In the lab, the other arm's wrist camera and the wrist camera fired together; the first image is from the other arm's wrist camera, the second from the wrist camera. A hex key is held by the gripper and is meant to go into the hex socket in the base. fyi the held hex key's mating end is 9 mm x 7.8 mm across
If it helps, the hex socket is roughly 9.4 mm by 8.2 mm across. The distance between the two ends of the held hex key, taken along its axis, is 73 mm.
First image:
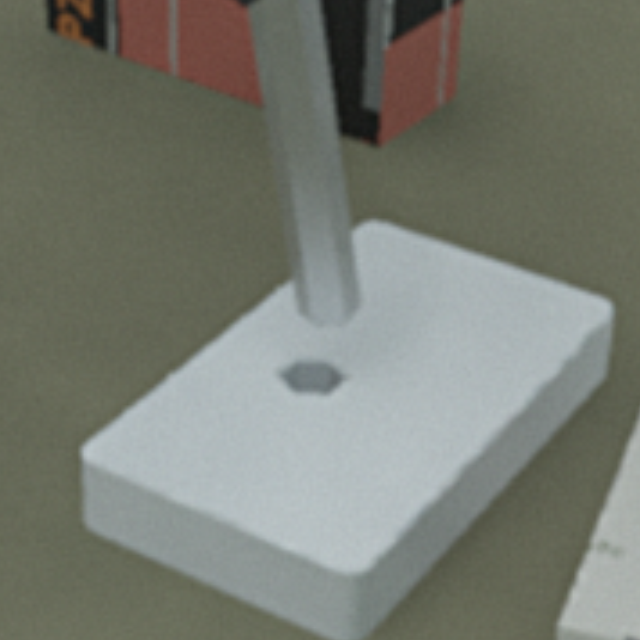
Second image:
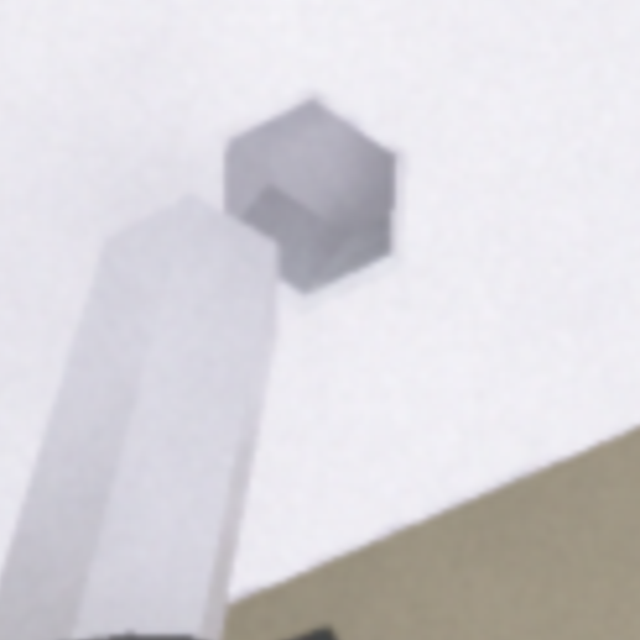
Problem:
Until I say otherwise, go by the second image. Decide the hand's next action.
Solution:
Tilt the hex key's rear end 8° left and 4° up in the image, pivoting on its leading end. Shift the hex key 3.4 mm right and 1.7 mm up in the image. Then guide it straight in.
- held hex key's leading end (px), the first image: (330, 312)
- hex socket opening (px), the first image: (312, 374)
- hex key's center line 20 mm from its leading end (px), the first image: (311, 187)
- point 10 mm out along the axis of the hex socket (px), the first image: (315, 314)
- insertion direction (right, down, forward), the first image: [-0.03, 0.82, 0.57]
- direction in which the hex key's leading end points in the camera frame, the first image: [0.13, 0.81, 0.57]
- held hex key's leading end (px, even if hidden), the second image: (192, 284)
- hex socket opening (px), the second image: (305, 201)
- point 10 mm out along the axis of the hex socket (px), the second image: (258, 264)
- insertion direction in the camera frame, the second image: [0.26, -0.46, 0.85]
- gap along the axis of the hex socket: 8.4 mm
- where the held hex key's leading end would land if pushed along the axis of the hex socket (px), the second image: (235, 232)
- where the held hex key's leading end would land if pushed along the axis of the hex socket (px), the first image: (328, 362)
